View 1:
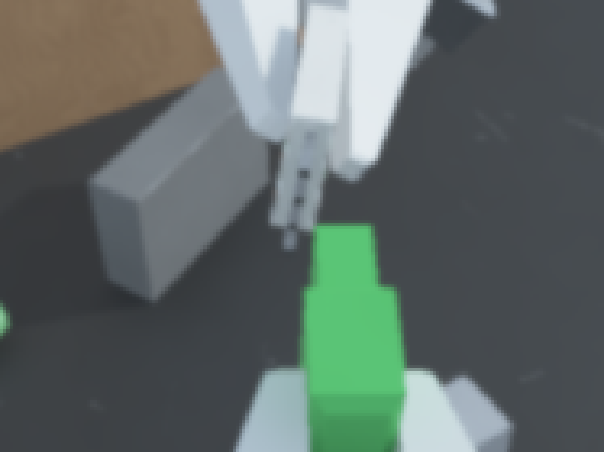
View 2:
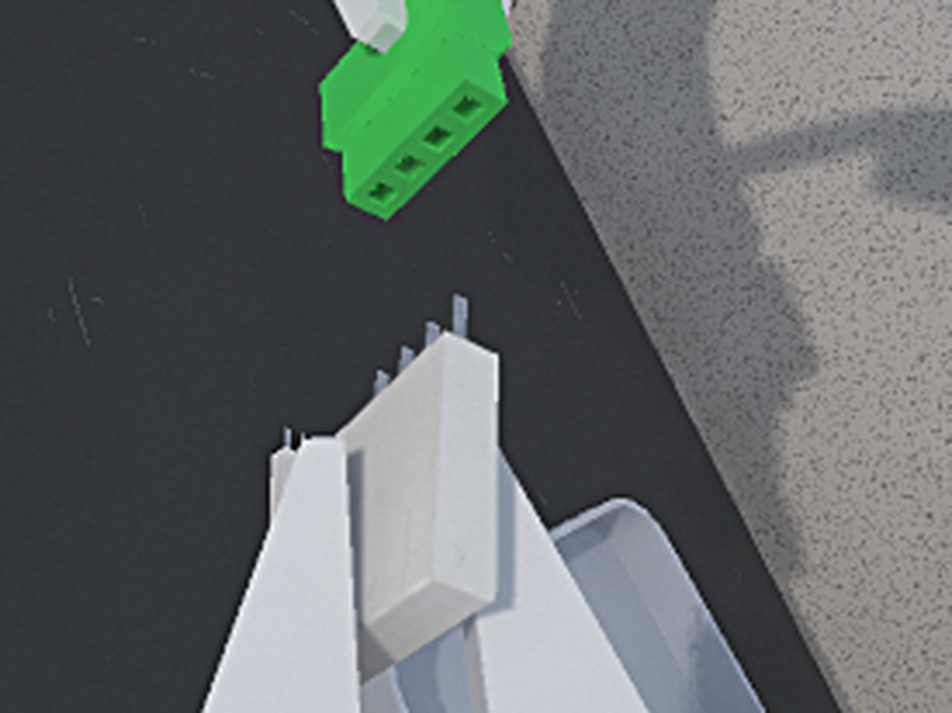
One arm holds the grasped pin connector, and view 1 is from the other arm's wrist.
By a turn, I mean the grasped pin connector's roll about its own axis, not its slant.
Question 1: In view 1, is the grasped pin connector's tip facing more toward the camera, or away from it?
toward
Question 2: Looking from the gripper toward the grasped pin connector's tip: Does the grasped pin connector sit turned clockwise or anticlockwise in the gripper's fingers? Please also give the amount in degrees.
clockwise, 29°
